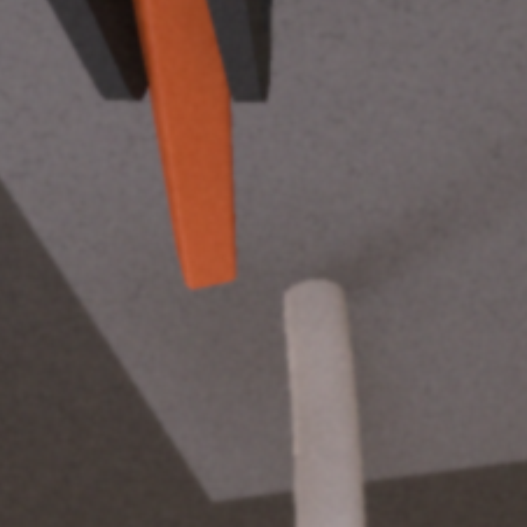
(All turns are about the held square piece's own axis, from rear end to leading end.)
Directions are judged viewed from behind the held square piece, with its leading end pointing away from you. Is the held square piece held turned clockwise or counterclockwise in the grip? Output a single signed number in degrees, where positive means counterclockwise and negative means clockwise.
17
